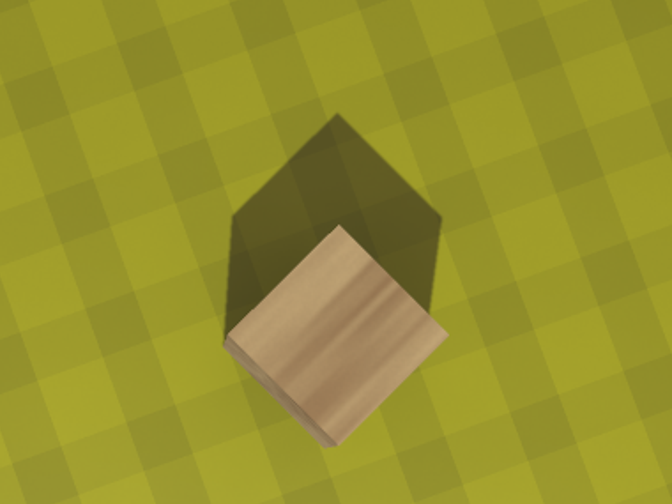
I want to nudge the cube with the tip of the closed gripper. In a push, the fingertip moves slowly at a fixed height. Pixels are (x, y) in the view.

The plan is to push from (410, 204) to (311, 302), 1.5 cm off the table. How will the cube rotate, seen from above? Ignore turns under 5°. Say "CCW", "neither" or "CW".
CCW
